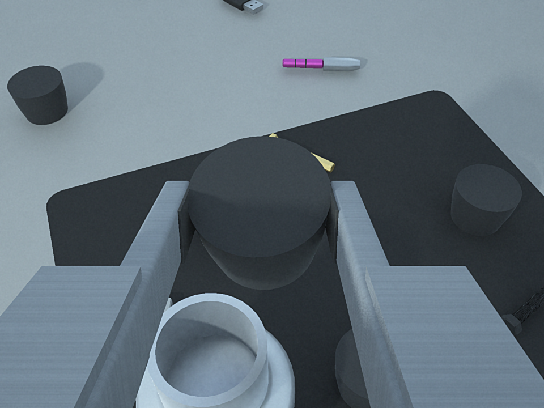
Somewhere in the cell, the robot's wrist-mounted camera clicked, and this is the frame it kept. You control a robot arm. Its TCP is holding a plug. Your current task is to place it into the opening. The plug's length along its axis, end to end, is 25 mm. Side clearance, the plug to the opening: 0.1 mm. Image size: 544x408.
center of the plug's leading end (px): (264, 243)
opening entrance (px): (206, 346)
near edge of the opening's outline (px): (210, 396)
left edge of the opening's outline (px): (155, 353)
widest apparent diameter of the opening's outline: 104 px
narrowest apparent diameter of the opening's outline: 93 px
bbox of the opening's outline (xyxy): [155, 300, 257, 396]
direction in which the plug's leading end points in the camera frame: [0.05, 0.53, 0.84]
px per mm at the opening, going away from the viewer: 2.9
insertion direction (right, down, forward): [0.01, 0.64, 0.77]

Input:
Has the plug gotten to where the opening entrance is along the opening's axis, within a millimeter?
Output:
no
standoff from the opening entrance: 39.7 mm
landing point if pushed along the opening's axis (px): (267, 313)
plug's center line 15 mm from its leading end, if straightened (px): (263, 208)

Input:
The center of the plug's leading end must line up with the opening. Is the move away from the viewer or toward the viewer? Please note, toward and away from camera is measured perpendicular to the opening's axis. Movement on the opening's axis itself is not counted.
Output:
toward

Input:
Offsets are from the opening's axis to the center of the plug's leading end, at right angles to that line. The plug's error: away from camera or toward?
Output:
Away from the camera.

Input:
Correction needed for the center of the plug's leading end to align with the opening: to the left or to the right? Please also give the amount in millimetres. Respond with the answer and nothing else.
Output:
20.7 mm left

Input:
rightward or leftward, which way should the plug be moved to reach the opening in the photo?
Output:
leftward

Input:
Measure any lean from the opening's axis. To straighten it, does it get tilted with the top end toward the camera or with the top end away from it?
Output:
Top away

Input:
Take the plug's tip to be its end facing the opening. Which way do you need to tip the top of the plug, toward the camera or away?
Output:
away

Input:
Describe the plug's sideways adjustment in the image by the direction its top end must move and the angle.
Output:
Right, 3°

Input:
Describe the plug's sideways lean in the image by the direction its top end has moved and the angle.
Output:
Left, 3°
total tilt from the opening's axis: 8 deg
